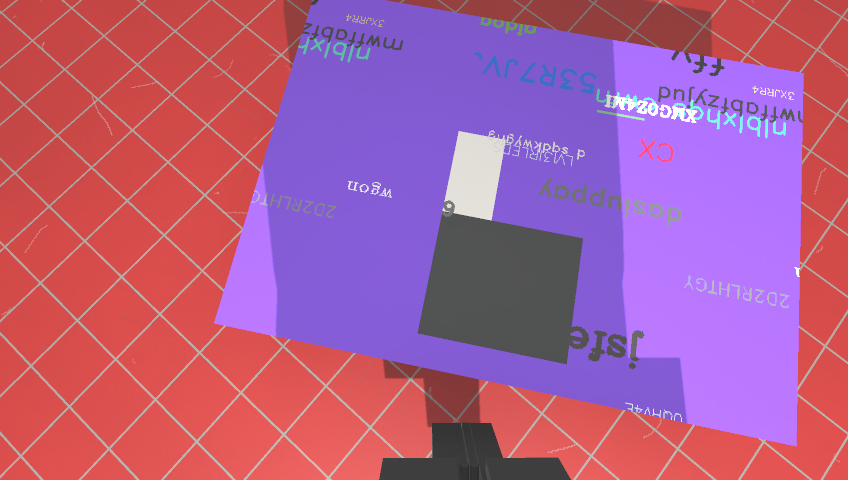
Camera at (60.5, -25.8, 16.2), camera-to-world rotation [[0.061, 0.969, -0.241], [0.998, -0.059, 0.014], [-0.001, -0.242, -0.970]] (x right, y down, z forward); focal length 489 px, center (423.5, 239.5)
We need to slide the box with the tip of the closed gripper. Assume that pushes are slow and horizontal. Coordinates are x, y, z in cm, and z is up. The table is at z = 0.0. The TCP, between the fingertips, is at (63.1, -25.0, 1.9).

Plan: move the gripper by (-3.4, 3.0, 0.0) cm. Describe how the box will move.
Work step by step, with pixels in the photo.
The push goes from (461, 460) to (555, 326).
In the photo, it goes mostly up.
The center of mass is at (513, 214).
The push's line passes right of the center of mass.
Pushing up, right of the center of mass, turns it counterclockwise.
Answer: It slides, and turns counterclockwise by about 15° (seen from above).
